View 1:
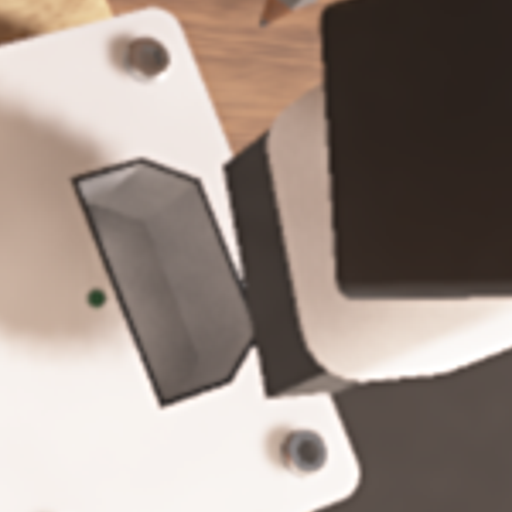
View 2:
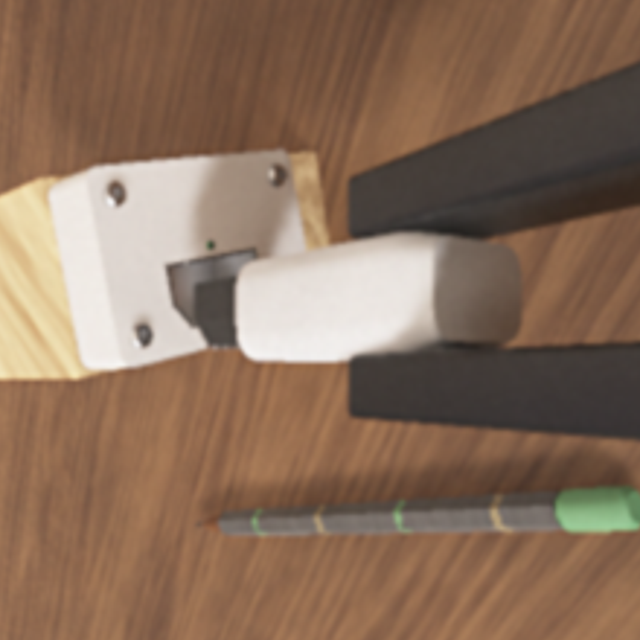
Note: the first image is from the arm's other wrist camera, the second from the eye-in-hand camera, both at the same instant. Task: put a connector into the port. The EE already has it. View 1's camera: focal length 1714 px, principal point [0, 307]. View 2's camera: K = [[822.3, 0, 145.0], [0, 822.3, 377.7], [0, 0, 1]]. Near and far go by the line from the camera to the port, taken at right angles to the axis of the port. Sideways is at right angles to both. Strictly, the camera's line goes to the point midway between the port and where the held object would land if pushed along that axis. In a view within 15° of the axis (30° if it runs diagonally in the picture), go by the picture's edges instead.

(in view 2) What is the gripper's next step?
Roll the connector 13° anticlockwise, as seen from its tail end. Move the connector 6.5 mm toward the top of the picture and 5.1 mm further from the camera. Then slide it straight in.

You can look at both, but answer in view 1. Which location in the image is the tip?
[297, 277]

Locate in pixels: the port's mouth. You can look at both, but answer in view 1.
[173, 273]

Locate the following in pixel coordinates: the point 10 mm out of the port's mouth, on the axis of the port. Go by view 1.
[215, 245]

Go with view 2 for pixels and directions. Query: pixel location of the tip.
[239, 318]

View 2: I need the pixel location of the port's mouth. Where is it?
[217, 288]

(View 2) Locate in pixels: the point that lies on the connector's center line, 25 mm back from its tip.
[336, 307]

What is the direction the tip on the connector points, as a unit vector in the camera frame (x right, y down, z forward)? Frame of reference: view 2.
[-0.56, 0.01, 0.83]

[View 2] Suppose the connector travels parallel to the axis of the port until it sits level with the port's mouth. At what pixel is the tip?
[202, 321]

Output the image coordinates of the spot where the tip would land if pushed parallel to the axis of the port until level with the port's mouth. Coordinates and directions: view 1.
[243, 307]
